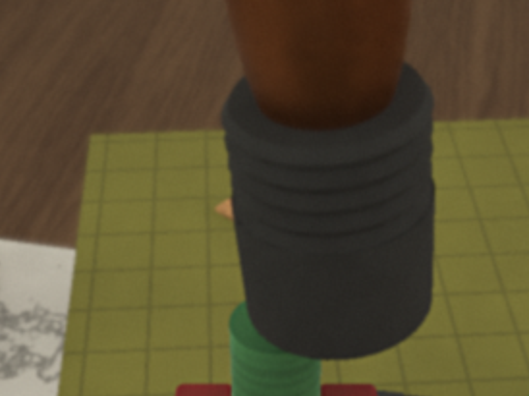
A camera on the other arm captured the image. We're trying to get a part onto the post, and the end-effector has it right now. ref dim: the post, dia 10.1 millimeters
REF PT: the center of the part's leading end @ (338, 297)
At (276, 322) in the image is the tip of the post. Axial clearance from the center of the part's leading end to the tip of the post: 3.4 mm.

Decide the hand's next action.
Tilt the part's tail end 5 degrees right, pivoting on its leading end. Shift the part 6.6 mm left. Then guide it straight on.
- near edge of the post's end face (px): (274, 354)
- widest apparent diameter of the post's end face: 94 px
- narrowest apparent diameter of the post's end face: 61 px
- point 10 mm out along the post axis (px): (276, 246)
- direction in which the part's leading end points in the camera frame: [0.10, 0.70, 0.71]
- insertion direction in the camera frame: [0.00, 0.72, 0.69]
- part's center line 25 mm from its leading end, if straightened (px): (351, 73)
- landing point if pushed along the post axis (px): (337, 322)
